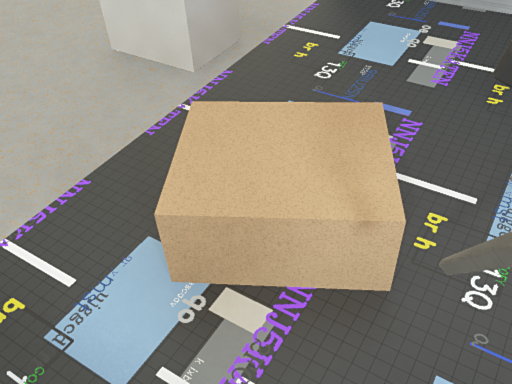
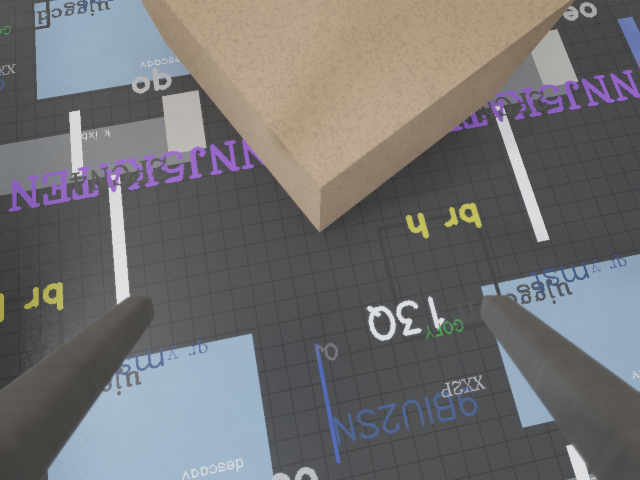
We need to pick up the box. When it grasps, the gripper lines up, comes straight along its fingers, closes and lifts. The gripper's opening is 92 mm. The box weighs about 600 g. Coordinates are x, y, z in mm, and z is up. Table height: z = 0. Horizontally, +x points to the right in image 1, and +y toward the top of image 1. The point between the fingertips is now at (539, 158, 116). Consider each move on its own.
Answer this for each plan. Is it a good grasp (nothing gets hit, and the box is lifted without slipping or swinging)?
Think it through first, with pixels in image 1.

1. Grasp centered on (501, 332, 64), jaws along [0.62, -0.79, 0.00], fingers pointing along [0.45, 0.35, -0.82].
Open fingertips: (330, 110) and (403, 151)
Their height above the table: 64 mm
Way in: clear.
The fingers overlap it by 25 mm from their tips.
They meet a corner or a slope.
That's too steep for friction to hold.
Answer: No

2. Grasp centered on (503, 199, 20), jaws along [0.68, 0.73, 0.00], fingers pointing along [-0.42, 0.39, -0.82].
Open fingertips: (355, 304) and (417, 236)
Their height above the table: 20 mm
Way in: clear.
The fingers overlap it by 16 mm from their tips.
They meet a corner or a slope.
That's too steep for friction to hold.
Answer: No
